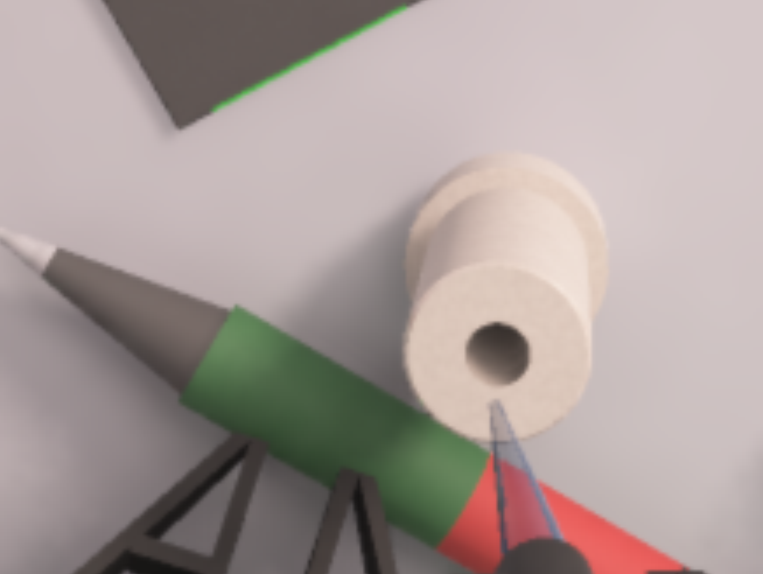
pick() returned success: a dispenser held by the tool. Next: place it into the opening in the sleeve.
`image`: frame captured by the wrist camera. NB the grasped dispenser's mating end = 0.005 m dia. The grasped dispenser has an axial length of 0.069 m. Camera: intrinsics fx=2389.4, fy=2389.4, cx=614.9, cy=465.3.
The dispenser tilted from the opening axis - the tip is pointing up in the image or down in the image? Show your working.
Tip at (494, 405)
30 mm back along its center line: (535, 556)
If it were straight, that would be at (483, 523)
The difference has a component of 34.8 px down in the image
At about 13.92 px/mm, that's 34.8 / 13.92 = 2.5 mm
Its tail end leans asin(2.5 / 30) = 5° that way, so its tip points up in the image
=> Up

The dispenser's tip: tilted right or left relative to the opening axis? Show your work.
Tip at (494, 405)
30 mm back along its center line: (535, 556)
If it were straight, that would be at (483, 523)
The difference has a component of 51.8 px right
At about 14.71 px/mm, that's 51.8 / 14.71 = 3.5 mm
Its tail end leans asin(3.5 / 30) = 7° that way, so its tip points left
=> Left
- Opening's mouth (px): (497, 354)
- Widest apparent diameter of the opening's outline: 66 px
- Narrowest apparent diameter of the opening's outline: 64 px
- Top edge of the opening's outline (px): (497, 322)
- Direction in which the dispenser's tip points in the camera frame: [-0.14, -0.37, 0.92]
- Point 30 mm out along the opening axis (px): (487, 456)

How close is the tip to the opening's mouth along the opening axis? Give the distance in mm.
Unclear from nearly end-on: roughly 3 to 24 mm. A side view would help.
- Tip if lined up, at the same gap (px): (493, 392)
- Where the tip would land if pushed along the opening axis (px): (498, 366)
